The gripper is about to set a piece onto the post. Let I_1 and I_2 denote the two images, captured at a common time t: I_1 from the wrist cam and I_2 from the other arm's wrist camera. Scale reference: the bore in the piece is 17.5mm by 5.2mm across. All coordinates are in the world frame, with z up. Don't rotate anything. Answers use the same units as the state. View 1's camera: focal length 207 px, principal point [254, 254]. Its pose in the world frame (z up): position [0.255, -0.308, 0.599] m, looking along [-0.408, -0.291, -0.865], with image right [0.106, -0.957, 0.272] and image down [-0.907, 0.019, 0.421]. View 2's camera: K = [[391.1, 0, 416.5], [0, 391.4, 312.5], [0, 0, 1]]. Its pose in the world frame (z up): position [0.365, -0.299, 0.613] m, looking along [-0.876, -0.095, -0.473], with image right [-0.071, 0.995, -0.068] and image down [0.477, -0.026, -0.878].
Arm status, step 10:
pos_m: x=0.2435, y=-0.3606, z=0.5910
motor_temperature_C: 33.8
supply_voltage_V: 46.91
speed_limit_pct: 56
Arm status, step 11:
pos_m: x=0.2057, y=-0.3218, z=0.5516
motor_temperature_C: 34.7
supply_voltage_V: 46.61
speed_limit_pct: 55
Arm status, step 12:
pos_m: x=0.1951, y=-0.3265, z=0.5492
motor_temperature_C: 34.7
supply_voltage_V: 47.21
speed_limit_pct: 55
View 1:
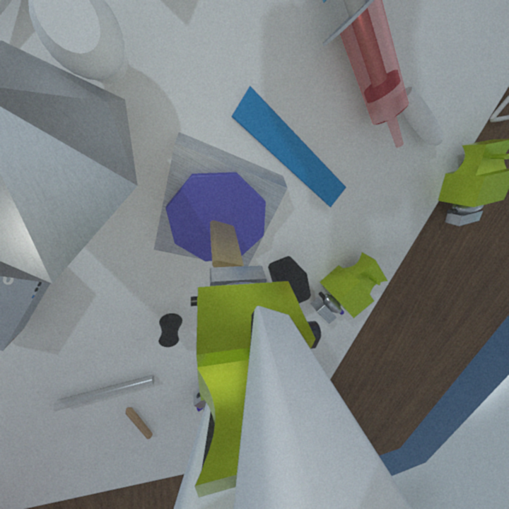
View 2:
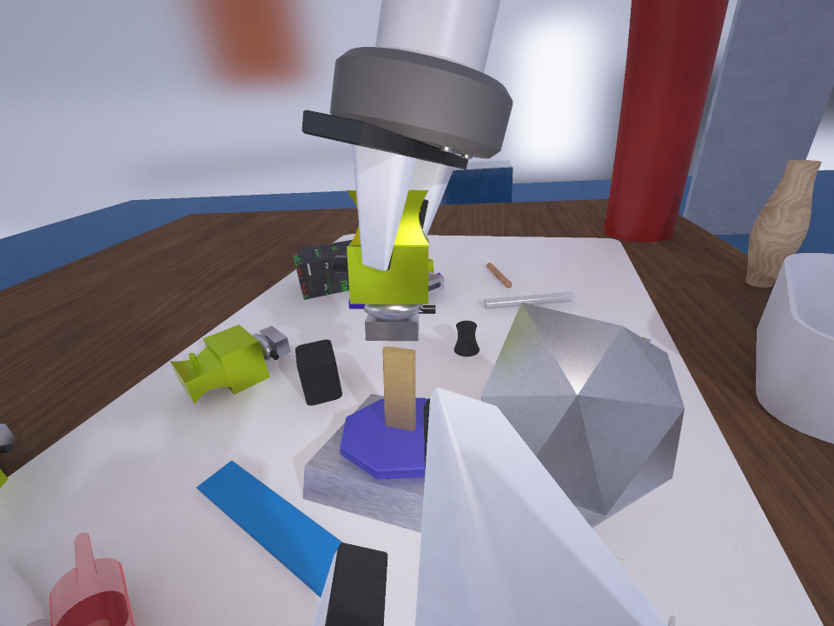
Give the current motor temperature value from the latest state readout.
34.7 C
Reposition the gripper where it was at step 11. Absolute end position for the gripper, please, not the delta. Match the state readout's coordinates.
x=0.2057, y=-0.3218, z=0.5516
